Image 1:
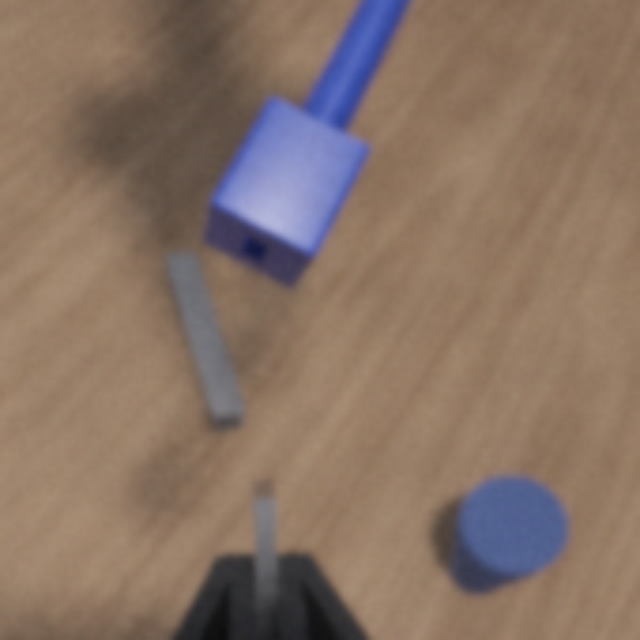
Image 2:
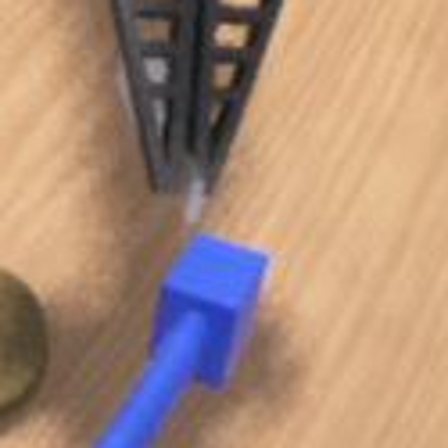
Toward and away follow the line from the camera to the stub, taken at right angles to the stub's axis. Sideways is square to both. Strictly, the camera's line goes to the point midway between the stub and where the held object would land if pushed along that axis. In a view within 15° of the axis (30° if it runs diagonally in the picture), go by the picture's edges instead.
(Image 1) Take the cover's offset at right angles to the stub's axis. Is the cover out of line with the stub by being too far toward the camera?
No
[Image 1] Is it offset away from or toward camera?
Away
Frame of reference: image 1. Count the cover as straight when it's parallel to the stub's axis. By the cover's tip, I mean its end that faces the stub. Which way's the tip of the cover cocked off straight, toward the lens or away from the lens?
Toward
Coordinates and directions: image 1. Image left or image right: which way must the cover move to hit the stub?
Image right
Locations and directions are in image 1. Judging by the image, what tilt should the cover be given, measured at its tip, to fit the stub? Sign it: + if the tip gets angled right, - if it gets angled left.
28°
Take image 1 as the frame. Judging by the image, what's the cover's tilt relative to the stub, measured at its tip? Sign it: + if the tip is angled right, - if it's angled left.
-28°
